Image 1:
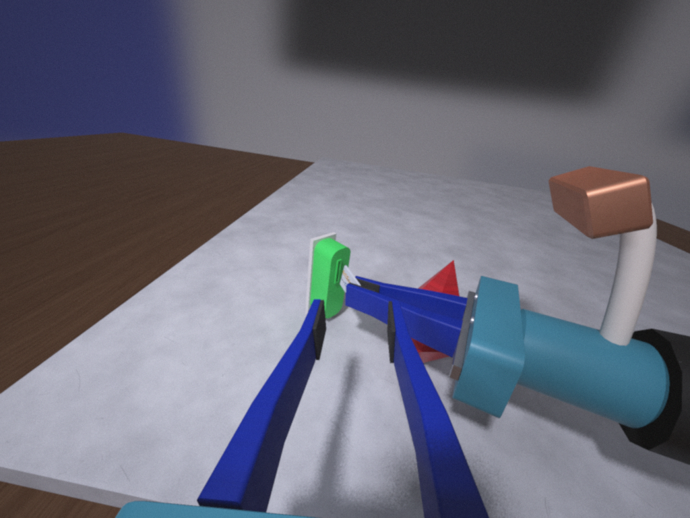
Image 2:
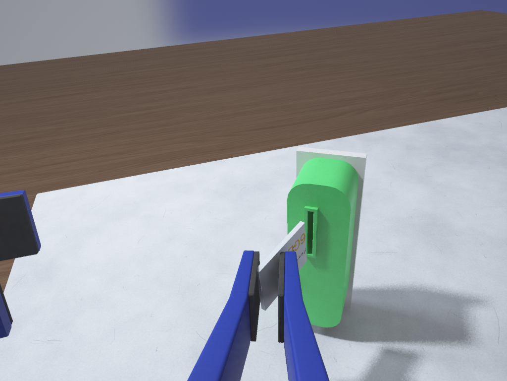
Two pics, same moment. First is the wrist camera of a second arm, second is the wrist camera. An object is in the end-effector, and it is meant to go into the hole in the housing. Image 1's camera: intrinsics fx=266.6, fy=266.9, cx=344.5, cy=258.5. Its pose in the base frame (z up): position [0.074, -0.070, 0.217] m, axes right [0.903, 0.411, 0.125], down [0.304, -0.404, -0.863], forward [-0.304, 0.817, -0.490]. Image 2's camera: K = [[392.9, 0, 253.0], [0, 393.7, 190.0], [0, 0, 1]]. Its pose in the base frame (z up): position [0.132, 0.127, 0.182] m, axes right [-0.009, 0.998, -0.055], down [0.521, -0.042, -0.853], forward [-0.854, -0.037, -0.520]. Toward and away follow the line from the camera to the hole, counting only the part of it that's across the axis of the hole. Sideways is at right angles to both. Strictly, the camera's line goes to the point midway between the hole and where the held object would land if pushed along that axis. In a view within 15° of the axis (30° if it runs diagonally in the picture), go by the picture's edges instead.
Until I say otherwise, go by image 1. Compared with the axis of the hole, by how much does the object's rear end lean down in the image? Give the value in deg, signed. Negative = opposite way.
17.4
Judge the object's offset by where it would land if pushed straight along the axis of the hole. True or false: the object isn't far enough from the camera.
True
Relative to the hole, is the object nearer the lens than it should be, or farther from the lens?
Nearer
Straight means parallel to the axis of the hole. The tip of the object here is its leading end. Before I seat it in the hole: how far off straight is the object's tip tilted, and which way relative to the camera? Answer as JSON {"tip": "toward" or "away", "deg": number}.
{"tip": "away", "deg": 10.1}
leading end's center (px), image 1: (342,274)
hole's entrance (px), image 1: (338,271)
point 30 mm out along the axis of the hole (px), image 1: (360,285)
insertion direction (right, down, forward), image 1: [-0.72, -0.42, 0.56]
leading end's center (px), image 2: (303,241)
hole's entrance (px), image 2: (310,233)
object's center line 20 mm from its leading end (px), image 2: (277,271)
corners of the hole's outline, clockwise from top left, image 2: (307,211), (313,212), (312,255), (307,254)
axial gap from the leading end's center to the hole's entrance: 7 mm
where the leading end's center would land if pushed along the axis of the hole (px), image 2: (307,231)
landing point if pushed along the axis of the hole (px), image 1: (337,271)
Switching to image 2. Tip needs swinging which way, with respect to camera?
Away from the camera.
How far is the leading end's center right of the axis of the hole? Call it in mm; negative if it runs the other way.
-1
